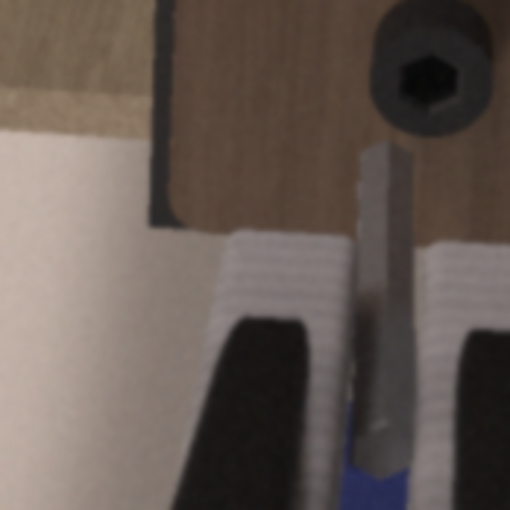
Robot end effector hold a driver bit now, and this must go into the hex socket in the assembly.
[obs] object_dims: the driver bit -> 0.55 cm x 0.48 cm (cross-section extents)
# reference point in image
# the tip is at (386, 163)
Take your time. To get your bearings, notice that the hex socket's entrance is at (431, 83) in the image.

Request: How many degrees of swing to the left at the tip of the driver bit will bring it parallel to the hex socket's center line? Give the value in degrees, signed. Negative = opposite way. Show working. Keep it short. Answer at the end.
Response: Tip at (386, 163)
30 mm back along its center line: (383, 387)
If it were straight, that would be at (368, 382)
The difference has a component of 15.7 px to the right
At about 13.1 px/mm, that's 15.7 / 13.1 = 1.2 mm
Its back end leans asin(1.2 / 30) = 2° that way, so its tip points to the left
So: -2
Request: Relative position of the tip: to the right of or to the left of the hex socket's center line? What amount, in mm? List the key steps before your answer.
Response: Tip at (386, 163), hex socket at (431, 83)
Gap along the axis ≈ 15.8 mm
Pushed straight in, it lands at (393, 77)
Its miss has a component of 38.3 px to the left
Scale that way ≈ 9.72 px/mm
Offset = 38.3 / 9.72 = 3.9 mm
So: 3.9 mm left
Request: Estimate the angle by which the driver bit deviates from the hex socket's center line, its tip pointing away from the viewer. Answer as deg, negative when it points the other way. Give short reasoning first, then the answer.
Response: If it were straight, the driver bit would be seen about 33° from end-on
It's seen about 34° from end-on
Its back end leans 34 - 33 = 1° away from the viewer, so its tip points toward the viewer
So: -1
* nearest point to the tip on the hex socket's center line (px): (428, 169)
